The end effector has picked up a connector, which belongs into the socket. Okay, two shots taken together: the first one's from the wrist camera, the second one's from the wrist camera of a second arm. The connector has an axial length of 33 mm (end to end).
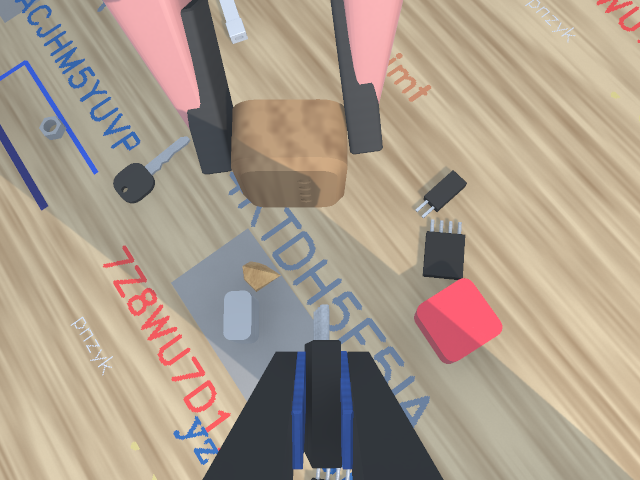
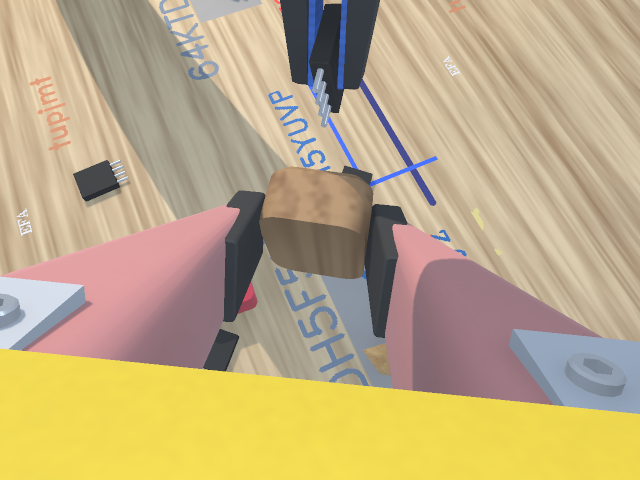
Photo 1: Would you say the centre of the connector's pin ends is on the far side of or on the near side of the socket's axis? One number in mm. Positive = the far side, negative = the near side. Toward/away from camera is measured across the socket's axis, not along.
-3

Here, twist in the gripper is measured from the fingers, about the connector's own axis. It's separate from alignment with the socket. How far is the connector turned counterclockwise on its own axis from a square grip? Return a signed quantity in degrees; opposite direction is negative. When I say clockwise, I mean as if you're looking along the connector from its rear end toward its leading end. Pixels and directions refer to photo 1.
-6

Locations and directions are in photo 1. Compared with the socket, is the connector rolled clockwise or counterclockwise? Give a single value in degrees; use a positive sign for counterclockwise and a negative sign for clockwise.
-6

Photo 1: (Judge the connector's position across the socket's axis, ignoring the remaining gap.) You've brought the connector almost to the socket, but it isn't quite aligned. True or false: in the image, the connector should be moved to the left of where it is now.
True

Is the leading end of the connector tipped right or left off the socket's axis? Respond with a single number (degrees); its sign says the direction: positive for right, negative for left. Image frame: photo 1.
0
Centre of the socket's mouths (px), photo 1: (305, 191)
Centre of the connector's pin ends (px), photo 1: (320, 308)
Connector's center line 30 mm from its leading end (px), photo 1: (321, 446)
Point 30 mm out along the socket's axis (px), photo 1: (304, 313)
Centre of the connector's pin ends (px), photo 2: (319, 108)
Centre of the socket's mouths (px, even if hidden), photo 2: (313, 198)
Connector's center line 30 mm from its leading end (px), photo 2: (337, 37)
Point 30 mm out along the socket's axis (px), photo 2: (333, 115)
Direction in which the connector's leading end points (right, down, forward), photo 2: [-0.19, 0.89, -0.41]
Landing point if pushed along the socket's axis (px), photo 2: (299, 191)
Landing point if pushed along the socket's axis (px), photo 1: (320, 187)

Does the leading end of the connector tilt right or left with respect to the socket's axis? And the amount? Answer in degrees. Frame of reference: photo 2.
0 deg
